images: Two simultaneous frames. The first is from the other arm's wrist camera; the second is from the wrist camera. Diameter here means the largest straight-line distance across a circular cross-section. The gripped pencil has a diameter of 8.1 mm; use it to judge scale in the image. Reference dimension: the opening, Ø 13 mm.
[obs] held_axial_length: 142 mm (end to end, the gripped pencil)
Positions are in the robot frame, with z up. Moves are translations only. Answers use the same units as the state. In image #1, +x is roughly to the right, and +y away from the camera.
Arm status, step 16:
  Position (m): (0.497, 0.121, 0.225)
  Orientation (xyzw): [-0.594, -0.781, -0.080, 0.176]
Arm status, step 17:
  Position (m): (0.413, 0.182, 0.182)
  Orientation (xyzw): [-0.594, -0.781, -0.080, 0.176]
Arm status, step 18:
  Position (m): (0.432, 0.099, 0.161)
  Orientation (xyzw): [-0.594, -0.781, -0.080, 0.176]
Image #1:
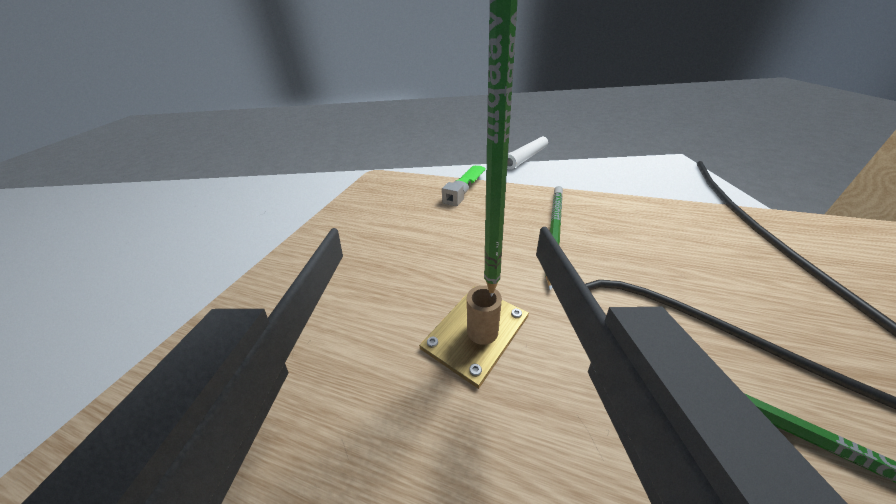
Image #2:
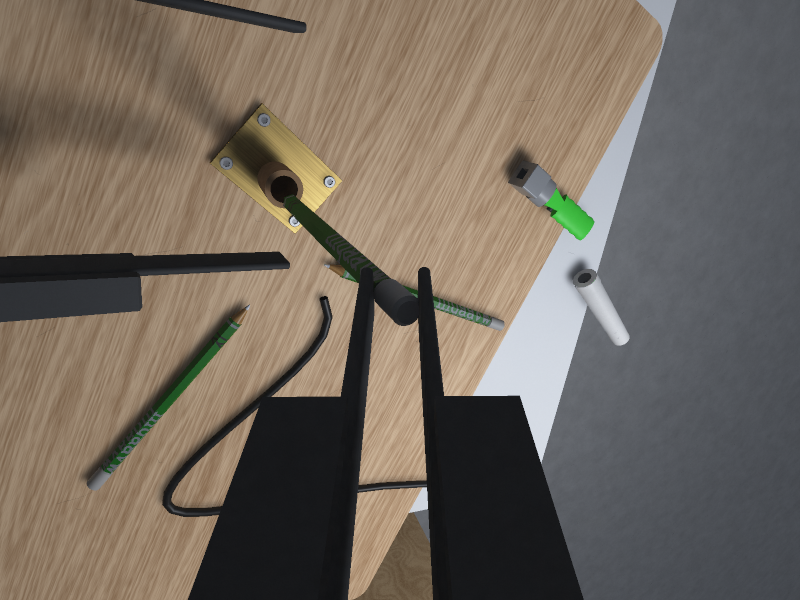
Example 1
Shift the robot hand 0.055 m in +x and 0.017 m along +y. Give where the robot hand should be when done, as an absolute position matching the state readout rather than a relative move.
(0.487, 0.116, 0.161)
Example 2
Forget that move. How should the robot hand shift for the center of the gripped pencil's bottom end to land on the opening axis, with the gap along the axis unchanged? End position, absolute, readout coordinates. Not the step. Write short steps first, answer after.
Now at (0.432, 0.099, 0.161)
Move by (-0.004, -0.001, 0.000)
x: 0.432 - 0.004 = 0.428
y: 0.099 - 0.001 = 0.098
z: 0.161 + 0.000 = 0.161
So: (0.428, 0.098, 0.161)
